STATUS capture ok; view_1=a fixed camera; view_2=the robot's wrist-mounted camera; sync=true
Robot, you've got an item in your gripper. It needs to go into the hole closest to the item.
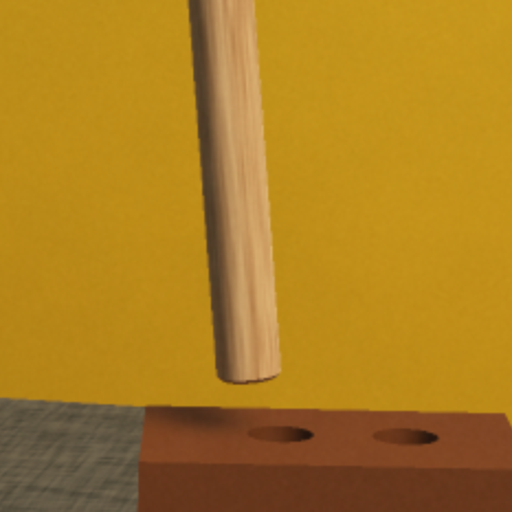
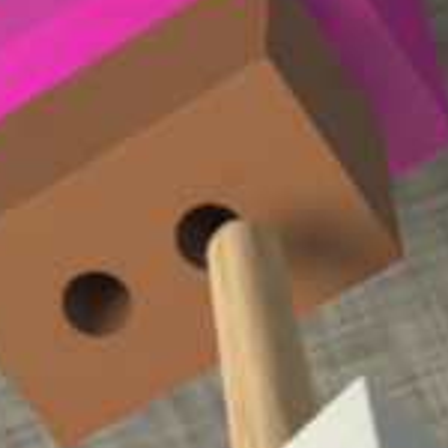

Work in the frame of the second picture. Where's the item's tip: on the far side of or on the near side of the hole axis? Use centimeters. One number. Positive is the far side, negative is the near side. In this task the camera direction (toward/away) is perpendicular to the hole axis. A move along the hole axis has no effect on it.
-0.12
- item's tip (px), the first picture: (249, 377)
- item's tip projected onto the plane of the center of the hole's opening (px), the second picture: (245, 225)
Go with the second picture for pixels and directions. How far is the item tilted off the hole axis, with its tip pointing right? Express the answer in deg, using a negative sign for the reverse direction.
-4.6
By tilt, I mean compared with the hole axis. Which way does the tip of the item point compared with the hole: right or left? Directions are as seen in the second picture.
Left
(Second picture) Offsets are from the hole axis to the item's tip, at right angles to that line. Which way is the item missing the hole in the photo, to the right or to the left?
It's missing it to the right.
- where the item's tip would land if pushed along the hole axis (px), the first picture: (247, 431)
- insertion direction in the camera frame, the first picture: [-0.04, 0.99, 0.13]
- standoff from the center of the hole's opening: 0.49 cm
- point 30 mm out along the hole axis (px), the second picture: (195, 442)
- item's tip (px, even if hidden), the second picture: (244, 253)
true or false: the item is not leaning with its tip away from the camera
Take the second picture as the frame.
false
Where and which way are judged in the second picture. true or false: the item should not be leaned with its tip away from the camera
true
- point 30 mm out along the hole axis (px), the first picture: (292, 100)
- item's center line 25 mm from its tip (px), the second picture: (272, 405)
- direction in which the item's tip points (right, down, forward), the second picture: [-0.02, -0.16, 0.99]
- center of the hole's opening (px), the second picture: (211, 237)
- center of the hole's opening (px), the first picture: (280, 434)
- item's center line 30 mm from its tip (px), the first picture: (224, 42)
